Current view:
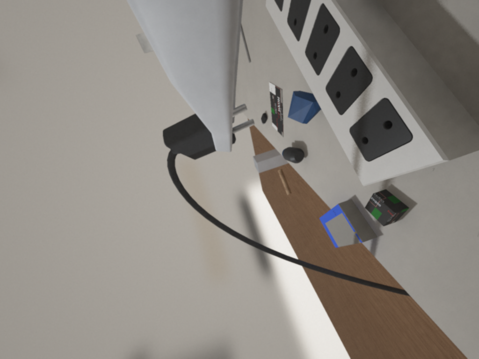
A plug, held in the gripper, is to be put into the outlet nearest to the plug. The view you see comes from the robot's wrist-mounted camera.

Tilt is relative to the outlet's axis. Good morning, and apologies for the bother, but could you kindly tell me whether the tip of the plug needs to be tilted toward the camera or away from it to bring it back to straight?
Away
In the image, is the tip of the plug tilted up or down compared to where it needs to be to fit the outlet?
up
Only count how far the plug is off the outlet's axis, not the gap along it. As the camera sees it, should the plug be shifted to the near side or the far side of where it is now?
the far side
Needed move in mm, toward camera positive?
-1.4 mm
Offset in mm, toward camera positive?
1.4 mm
